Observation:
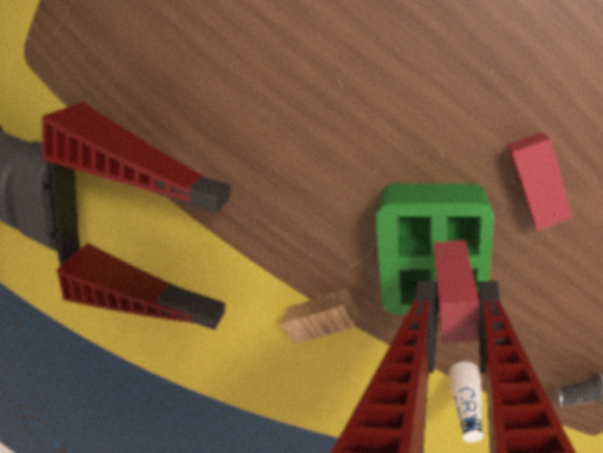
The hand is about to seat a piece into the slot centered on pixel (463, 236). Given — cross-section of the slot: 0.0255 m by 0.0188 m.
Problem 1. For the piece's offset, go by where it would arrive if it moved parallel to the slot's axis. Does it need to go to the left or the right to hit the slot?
right
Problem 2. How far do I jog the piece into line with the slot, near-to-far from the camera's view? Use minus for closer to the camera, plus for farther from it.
-7 mm
